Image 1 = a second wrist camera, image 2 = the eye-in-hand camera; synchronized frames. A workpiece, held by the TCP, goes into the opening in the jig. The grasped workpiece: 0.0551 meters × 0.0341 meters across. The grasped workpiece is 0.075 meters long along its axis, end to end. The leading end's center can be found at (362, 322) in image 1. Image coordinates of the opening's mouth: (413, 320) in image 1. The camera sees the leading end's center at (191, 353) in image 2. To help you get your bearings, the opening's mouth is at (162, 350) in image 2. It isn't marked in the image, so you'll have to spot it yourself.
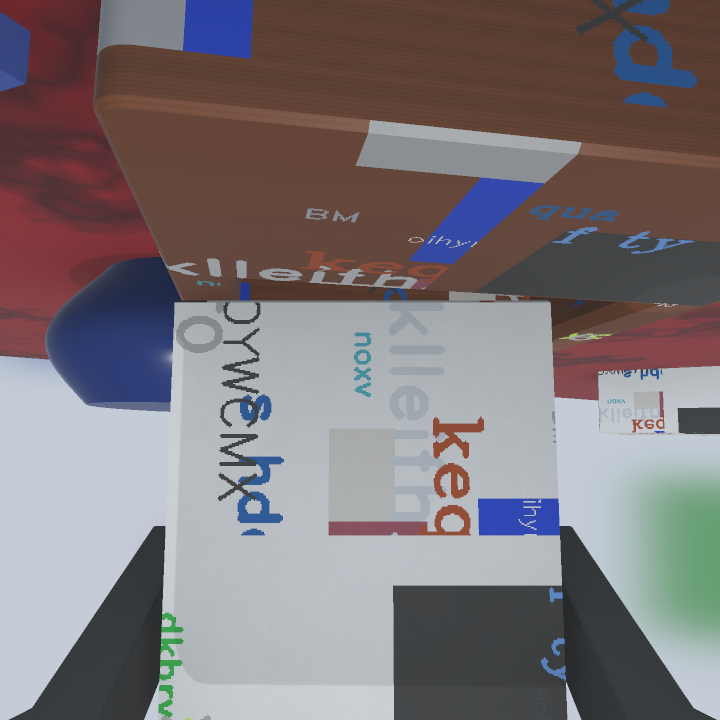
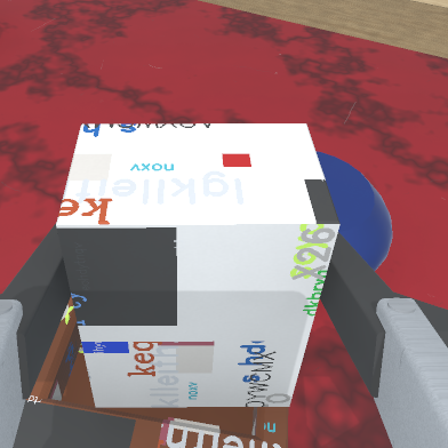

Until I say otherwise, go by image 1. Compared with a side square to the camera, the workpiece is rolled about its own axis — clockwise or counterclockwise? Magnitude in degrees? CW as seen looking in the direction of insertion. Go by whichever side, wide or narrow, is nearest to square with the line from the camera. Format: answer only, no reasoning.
0°
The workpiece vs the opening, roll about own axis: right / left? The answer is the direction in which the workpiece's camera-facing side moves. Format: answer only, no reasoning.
Left
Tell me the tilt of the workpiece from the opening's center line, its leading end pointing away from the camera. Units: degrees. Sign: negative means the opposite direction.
0
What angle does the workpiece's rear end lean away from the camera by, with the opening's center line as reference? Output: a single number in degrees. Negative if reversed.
0
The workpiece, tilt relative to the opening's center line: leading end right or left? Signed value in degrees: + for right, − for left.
-1
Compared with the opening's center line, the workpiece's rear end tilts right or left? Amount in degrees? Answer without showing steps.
Right, 1°
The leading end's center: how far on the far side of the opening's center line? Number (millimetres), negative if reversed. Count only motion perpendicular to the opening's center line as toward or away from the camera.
-2
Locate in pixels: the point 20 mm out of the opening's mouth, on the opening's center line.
(412, 435)
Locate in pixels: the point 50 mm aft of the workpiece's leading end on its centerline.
(362, 625)
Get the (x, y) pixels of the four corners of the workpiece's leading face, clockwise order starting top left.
(174, 299), (550, 299), (501, 338), (223, 338)
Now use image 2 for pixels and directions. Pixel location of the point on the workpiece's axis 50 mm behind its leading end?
(194, 243)
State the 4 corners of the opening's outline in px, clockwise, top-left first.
(88, 286), (263, 312), (256, 432), (46, 394)
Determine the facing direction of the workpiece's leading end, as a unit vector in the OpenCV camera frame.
[0.00, 0.77, 0.64]
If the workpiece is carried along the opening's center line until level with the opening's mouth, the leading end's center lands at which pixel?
(191, 354)
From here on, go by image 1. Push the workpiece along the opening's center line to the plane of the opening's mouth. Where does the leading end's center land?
(362, 317)
